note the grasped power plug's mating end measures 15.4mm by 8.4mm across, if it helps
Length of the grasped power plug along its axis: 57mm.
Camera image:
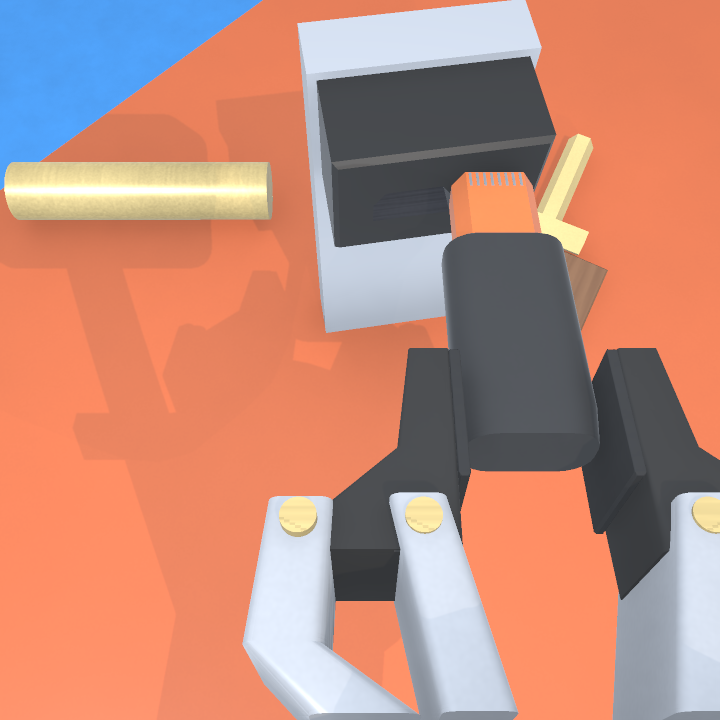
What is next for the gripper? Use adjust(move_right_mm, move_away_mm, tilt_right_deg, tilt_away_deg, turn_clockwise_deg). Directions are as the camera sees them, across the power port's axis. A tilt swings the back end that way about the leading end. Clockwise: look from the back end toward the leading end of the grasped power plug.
adjust(-15.2, 0.4, 6, 14, 0)
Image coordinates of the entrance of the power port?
(413, 203)
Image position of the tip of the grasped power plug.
(491, 188)
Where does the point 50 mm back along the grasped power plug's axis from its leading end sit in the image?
(523, 413)
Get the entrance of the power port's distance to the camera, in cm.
14.6 cm
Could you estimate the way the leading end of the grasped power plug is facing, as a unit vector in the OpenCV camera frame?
[0.00, -0.82, 0.57]
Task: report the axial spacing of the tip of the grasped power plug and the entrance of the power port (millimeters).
1.8 mm
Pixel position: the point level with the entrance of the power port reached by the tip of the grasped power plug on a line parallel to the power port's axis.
(489, 180)
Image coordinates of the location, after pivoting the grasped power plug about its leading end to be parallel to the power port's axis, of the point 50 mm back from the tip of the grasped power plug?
(560, 436)
